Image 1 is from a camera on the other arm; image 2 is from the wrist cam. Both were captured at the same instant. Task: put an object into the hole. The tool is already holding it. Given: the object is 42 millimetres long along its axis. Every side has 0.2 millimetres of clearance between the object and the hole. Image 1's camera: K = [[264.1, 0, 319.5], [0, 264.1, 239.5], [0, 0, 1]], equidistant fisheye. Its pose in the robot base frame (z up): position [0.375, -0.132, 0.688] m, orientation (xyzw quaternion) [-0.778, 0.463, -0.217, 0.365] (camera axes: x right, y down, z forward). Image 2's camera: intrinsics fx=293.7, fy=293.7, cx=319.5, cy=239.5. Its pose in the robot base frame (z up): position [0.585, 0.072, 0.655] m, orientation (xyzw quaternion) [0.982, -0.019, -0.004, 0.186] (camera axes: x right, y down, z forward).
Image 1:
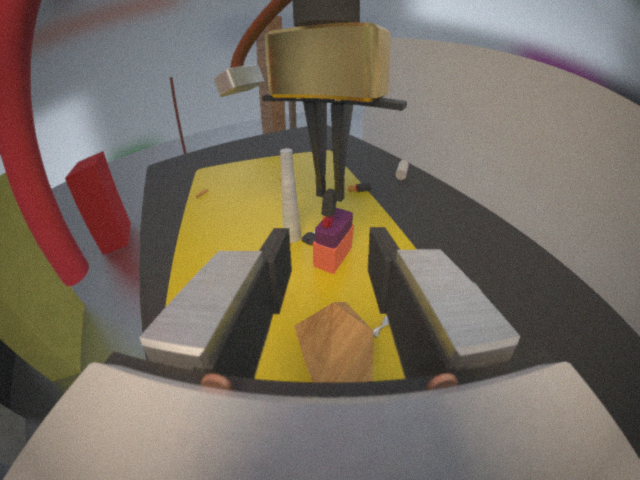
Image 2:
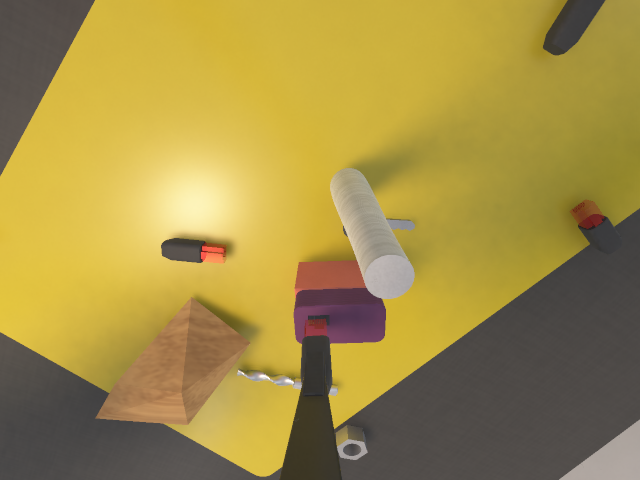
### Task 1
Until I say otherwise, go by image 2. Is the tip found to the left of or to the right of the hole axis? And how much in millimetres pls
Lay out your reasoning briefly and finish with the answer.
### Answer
Tip at (315, 323), hole at (318, 320)
Gap along the axis ≈ 1.8 mm
Pushed straight in, it lands at (315, 321)
Its miss has a component of 2.9 px to the left
Scale that way ≈ 1.79 px/mm
Offset = 2.9 / 1.79 = 1.6 mm
=> 1.6 mm left
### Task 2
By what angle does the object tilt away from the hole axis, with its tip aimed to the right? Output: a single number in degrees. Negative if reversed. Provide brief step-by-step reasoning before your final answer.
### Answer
Tip at (315, 323)
10 mm back along its center line: (316, 336)
If it were straight, that would be at (315, 335)
The difference has a component of 0.5 px to the right
At about 1.91 px/mm, that's 0.5 / 1.91 = 0.3 mm
Its tail end leans asin(0.3 / 10) = 2° that way, so its tip points to the left
=> -2
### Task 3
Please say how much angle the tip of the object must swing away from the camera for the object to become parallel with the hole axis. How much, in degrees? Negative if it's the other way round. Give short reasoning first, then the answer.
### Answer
Tip at (315, 323)
10 mm back along its center line: (316, 336)
If it were straight, that would be at (315, 335)
The difference has a component of 1.1 px further from the camera
At about 1.55 px/mm, that's 1.1 / 1.55 = 0.7 mm
Its tail end leans asin(0.7 / 10) = 4° that way, so its tip points nearer to the camera
=> +4
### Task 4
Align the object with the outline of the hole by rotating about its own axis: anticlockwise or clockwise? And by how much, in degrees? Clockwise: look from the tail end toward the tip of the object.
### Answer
1° clockwise
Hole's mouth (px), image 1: (327, 225)
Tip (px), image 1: (326, 224)
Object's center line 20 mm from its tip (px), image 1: (328, 209)
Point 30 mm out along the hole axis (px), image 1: (327, 201)
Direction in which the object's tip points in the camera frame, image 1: [-0.08, 0.76, 0.65]
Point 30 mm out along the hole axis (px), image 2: (318, 360)
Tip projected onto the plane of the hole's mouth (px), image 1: (326, 226)
